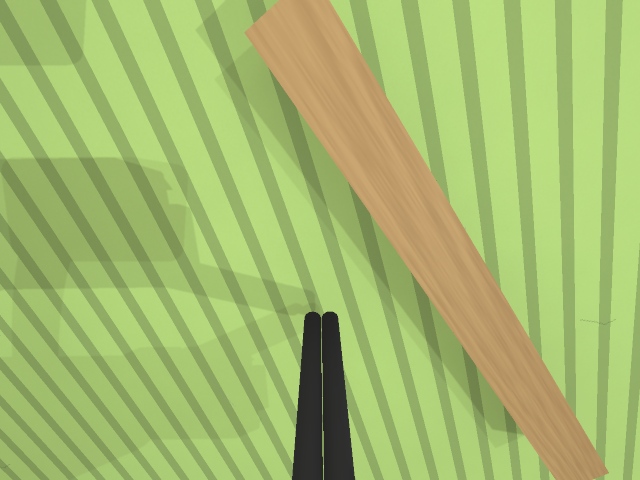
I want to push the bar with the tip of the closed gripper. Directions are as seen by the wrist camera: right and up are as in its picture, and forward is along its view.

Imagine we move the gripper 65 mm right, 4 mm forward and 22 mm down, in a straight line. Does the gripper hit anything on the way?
Yes

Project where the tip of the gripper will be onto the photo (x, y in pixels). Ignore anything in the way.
(490, 378)

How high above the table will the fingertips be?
15 mm
